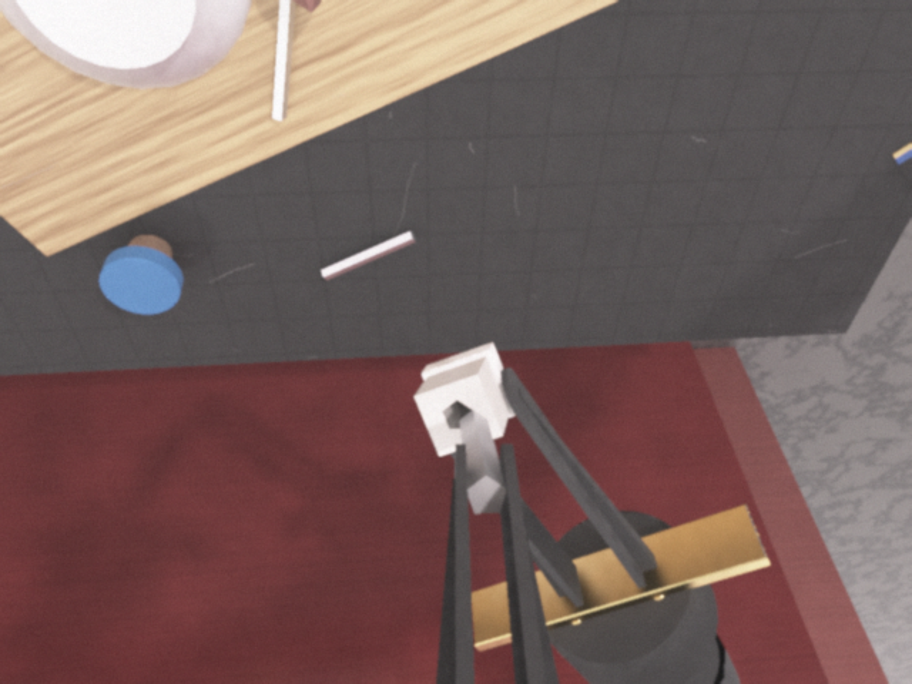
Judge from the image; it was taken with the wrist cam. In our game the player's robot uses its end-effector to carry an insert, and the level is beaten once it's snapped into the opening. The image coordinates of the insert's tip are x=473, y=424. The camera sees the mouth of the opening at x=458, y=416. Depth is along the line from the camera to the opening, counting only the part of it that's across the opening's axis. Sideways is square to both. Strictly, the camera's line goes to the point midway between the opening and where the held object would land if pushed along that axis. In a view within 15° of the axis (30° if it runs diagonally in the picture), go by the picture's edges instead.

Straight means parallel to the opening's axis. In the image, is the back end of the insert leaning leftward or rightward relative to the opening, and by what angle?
Rightward, 6.0°

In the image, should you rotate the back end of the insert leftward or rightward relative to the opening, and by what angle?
Leftward, 6.0°

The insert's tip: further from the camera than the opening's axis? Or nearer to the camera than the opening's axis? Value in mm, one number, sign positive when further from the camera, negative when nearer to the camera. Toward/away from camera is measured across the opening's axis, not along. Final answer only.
0

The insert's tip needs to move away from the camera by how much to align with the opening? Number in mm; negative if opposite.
0

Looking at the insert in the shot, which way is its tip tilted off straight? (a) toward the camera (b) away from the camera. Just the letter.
b

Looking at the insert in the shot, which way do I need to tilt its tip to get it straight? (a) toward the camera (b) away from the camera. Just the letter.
a

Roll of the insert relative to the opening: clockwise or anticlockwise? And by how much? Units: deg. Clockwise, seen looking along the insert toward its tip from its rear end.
1.5° clockwise
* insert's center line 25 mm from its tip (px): x=477, y=446
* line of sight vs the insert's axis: 12.1°
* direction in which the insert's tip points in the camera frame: [-0.02, -0.10, 0.99]
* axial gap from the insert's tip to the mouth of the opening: 1 mm
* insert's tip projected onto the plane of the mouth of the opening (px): x=474, y=422
